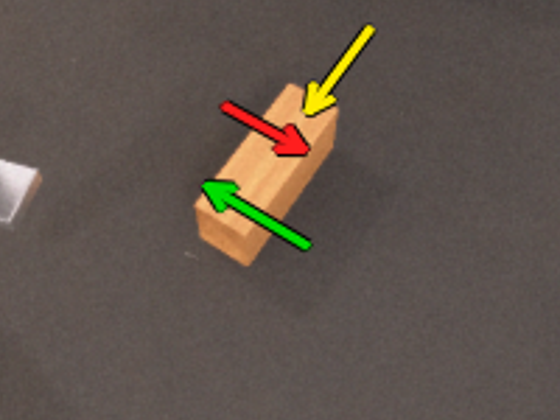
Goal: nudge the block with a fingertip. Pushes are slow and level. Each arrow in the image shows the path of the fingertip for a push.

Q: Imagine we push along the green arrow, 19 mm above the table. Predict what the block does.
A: It slides, and turns clockwise by about 50° (seen from above).
